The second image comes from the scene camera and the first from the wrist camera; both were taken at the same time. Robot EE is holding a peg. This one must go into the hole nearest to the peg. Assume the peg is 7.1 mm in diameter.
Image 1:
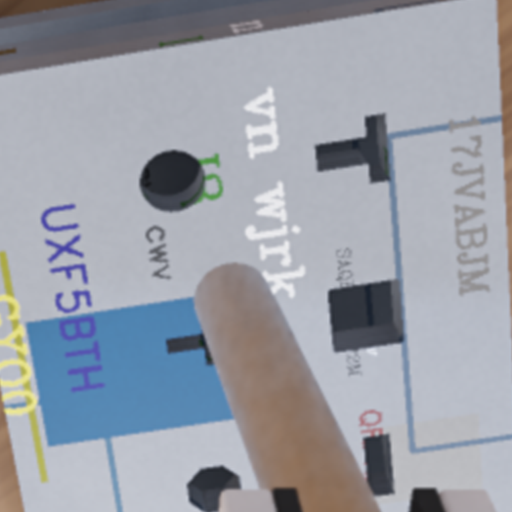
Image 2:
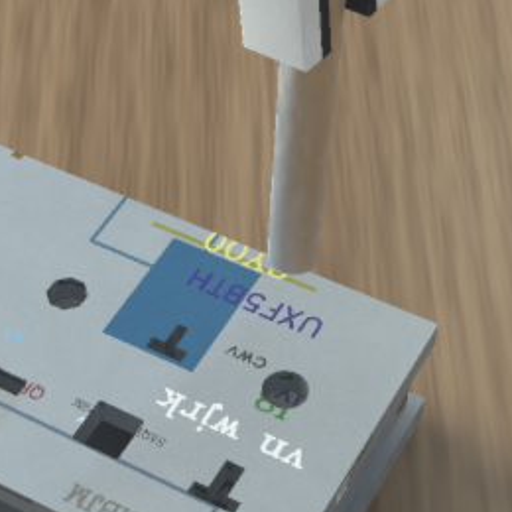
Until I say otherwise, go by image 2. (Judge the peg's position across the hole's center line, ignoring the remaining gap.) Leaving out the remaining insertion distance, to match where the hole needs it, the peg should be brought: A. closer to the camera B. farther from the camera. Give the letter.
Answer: B
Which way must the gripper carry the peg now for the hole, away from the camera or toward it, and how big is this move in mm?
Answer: Away from the camera, 2 mm.
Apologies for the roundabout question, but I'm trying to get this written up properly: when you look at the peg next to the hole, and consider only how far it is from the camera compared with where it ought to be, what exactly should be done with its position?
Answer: Move it farther from the camera
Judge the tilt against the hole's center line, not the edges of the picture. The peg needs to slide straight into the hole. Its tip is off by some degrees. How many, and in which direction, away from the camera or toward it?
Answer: 2 degrees, away from the camera.
